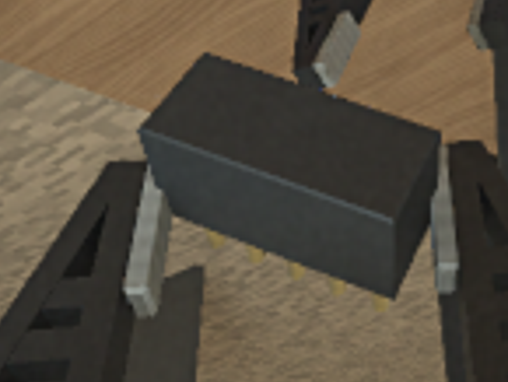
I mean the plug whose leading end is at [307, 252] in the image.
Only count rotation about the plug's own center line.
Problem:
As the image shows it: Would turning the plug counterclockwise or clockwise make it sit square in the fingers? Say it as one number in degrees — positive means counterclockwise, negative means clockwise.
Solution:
27

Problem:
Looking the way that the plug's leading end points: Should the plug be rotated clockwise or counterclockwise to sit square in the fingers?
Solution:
counterclockwise

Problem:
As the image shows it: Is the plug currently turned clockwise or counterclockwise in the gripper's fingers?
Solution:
clockwise
